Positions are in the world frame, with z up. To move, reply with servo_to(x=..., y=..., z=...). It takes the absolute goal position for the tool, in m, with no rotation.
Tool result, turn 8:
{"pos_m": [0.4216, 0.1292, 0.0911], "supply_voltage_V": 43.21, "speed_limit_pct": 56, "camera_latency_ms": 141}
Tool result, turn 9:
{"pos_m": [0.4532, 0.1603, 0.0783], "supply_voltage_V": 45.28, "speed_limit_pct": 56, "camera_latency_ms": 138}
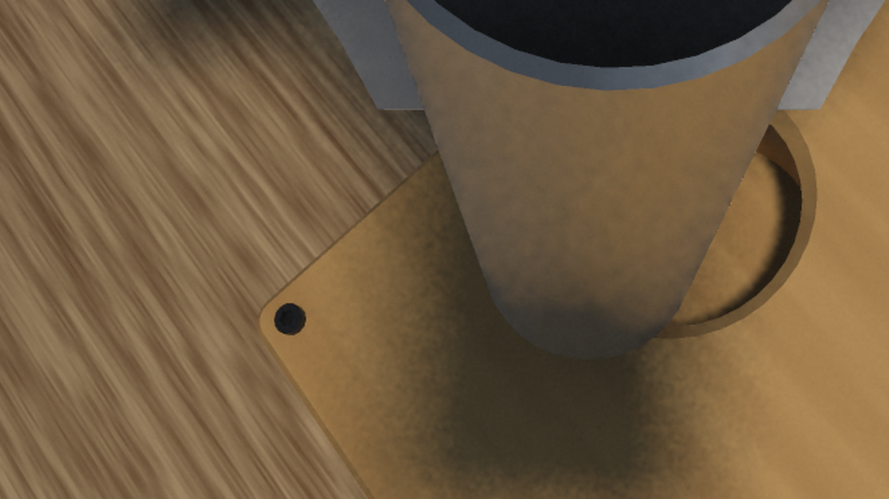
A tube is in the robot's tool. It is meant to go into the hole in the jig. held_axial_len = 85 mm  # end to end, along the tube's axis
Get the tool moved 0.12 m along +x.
servo_to(x=0.5732, y=0.1603, z=0.0783)
